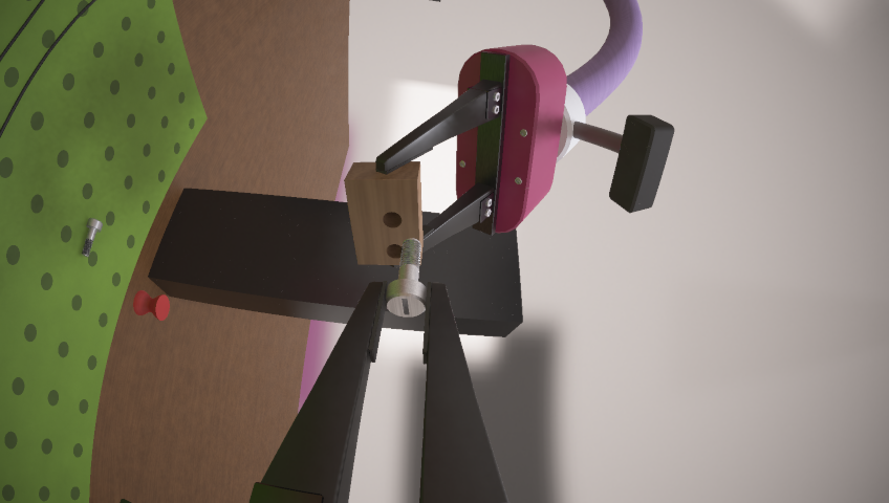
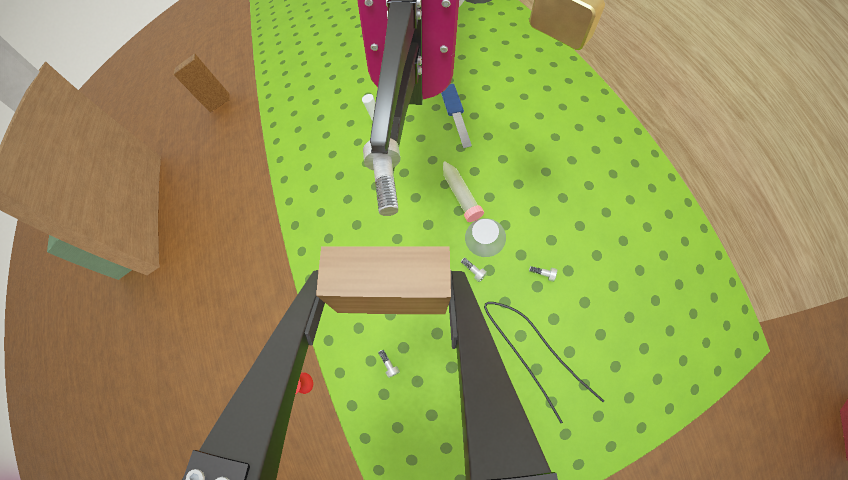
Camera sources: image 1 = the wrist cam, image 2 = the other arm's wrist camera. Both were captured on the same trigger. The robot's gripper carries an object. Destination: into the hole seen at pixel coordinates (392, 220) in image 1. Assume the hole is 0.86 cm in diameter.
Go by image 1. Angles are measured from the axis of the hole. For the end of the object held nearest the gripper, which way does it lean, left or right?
right
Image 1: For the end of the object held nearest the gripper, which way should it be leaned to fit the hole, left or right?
left
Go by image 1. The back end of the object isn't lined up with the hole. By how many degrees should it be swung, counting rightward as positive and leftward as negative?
-1.8°
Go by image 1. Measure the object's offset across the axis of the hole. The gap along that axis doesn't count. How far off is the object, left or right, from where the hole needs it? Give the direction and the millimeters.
10.1 mm right
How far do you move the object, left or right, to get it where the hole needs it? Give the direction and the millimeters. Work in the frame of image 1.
10.1 mm left
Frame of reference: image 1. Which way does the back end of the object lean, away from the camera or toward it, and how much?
Away from the camera, 9.0 degrees.
